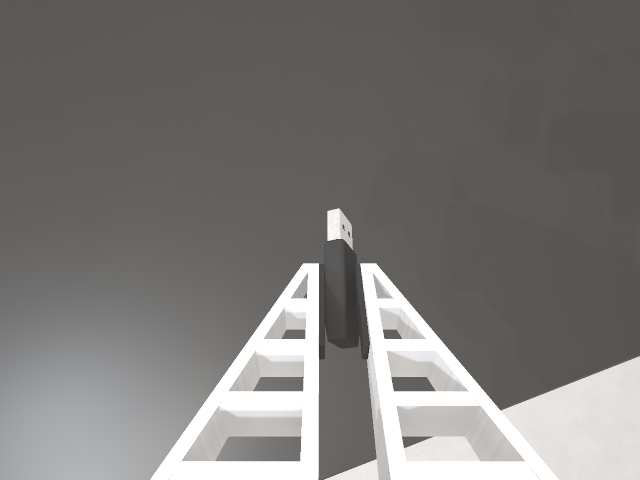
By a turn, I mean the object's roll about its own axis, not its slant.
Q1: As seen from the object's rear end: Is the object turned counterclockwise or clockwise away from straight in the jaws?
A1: counterclockwise

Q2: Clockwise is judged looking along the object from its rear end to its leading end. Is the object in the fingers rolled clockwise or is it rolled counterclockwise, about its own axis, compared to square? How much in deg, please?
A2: 24° counterclockwise

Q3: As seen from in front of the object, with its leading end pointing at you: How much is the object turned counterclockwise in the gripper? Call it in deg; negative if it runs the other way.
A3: -24

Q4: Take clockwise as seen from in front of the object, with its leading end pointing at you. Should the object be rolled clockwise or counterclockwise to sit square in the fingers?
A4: counterclockwise
